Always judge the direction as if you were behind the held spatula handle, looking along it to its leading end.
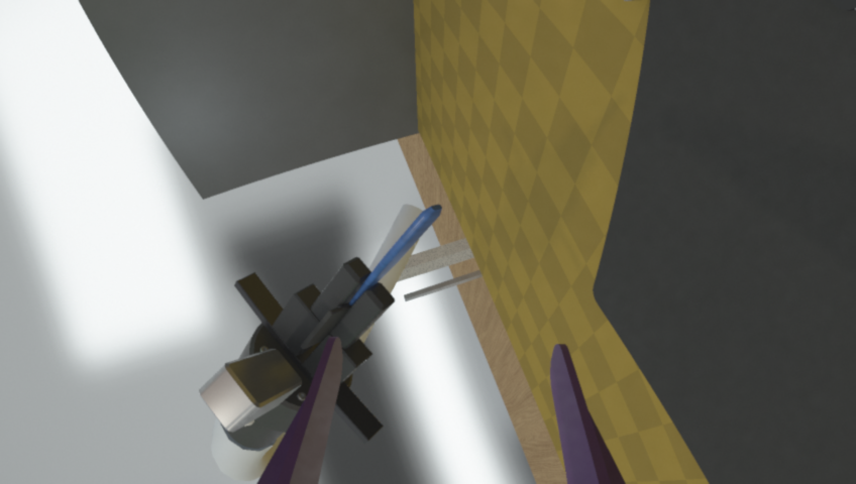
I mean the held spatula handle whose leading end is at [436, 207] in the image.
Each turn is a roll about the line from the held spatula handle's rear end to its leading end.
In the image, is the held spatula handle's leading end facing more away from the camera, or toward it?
toward

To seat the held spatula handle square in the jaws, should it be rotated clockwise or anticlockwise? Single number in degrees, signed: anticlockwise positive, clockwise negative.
-8

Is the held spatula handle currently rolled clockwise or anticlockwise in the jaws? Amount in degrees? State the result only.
anticlockwise, 8°
